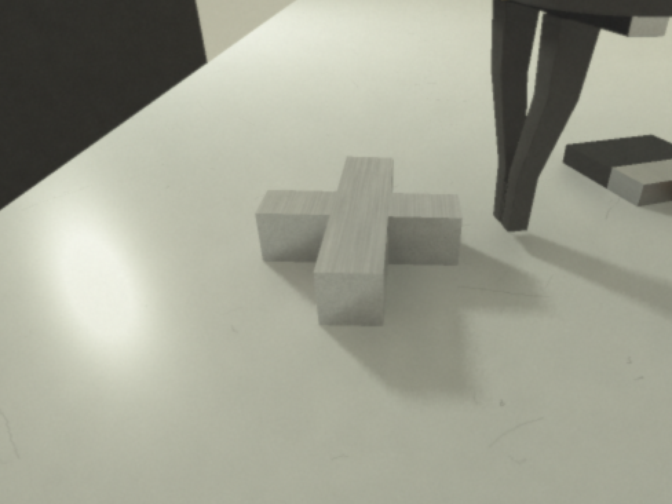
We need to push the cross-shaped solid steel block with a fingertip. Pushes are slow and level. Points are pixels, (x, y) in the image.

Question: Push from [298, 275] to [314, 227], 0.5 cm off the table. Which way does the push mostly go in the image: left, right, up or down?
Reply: up

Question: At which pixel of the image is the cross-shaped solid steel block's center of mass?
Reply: [362, 227]

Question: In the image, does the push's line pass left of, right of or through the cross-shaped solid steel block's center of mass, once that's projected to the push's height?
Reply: Left of it

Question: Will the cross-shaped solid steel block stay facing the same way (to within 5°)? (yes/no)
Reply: no
